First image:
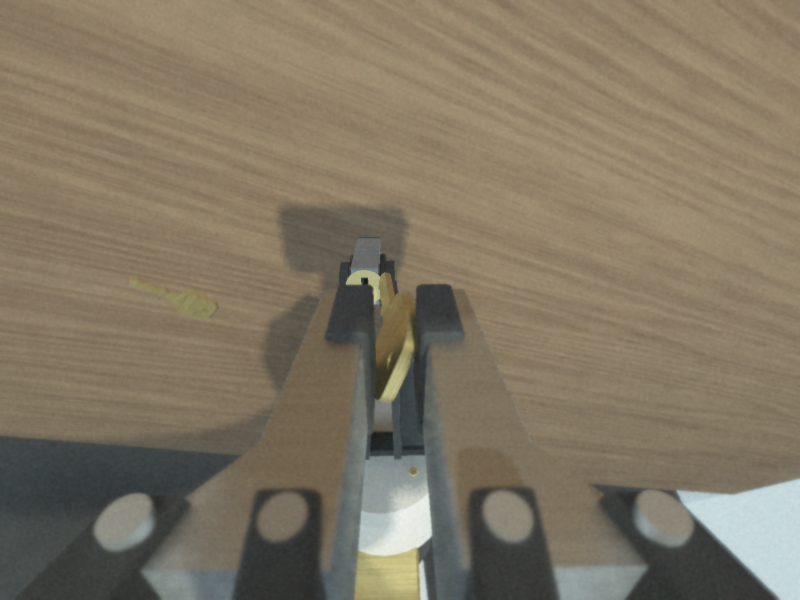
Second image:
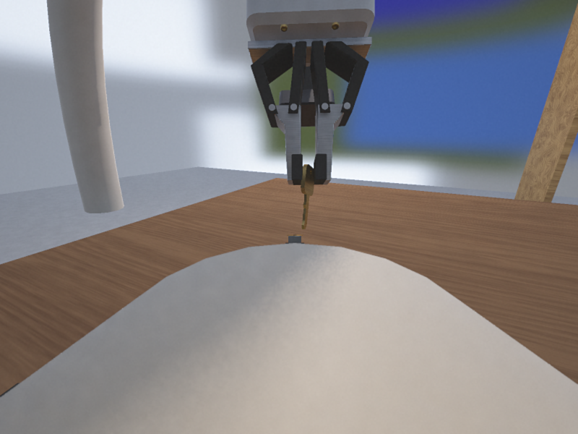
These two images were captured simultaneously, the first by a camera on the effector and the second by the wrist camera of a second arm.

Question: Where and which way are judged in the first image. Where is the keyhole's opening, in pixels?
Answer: (365, 287)
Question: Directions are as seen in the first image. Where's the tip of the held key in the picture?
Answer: (383, 278)
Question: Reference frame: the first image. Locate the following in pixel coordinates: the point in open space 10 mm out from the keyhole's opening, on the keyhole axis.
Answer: (362, 302)
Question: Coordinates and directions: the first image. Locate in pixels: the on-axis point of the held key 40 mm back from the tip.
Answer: (395, 356)
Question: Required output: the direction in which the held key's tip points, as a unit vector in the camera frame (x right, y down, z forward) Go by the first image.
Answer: [-0.10, -0.48, 0.87]
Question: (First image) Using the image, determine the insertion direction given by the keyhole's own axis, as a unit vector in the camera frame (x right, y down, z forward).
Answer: [-0.01, -0.51, 0.86]
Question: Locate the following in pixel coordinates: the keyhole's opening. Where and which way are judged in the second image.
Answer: (294, 235)
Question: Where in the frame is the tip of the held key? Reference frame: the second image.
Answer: (303, 229)
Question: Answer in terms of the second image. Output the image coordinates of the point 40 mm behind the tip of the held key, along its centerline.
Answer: (308, 175)
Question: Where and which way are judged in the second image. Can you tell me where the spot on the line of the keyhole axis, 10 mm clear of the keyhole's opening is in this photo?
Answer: (294, 221)
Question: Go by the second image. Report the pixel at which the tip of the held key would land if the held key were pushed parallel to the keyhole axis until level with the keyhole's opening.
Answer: (303, 234)
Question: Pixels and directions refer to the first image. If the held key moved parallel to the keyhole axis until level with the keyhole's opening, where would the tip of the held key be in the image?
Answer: (383, 272)
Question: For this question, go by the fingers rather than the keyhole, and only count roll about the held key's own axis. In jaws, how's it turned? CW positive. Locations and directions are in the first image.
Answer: +20°
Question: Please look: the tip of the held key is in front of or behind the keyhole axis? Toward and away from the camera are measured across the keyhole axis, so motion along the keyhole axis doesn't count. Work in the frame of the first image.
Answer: In front
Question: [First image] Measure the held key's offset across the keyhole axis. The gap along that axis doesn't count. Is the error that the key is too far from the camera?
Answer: No
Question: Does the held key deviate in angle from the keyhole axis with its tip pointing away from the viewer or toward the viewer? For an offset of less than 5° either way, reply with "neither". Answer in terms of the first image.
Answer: neither
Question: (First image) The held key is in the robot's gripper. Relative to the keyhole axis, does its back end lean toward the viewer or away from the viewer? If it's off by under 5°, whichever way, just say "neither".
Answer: neither
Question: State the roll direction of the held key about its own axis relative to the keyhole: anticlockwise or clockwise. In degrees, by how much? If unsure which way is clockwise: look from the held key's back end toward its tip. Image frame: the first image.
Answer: Clockwise, 20°
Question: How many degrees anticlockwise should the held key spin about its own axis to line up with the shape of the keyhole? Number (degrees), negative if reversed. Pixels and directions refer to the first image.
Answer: +20
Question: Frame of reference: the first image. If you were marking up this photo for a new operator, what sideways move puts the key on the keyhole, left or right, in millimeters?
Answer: Left, 5.6 mm
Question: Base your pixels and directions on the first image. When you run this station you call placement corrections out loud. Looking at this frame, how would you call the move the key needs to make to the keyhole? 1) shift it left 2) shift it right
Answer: 1
